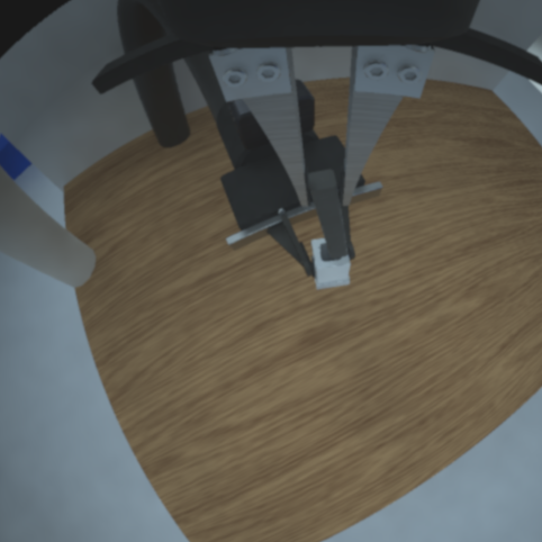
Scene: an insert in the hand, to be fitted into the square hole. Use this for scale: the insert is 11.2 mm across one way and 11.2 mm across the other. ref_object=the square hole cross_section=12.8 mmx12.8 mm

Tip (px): [337, 249]
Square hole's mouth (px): [330, 251]
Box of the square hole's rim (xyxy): [318, 241, 342, 262]
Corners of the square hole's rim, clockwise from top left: [318, 244], [338, 241], [342, 259], [322, 262]
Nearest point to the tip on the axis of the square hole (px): [330, 250]
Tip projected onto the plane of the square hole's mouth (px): [337, 250]
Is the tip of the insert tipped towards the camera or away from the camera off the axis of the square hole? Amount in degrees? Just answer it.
Towards, 2 deg
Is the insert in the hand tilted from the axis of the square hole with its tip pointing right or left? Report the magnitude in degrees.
Right, 8 deg
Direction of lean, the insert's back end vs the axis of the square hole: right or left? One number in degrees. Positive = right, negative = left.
-8
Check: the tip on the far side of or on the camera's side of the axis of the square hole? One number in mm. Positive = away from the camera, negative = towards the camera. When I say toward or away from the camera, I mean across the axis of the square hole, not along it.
1
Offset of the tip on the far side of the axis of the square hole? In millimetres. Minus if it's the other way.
1
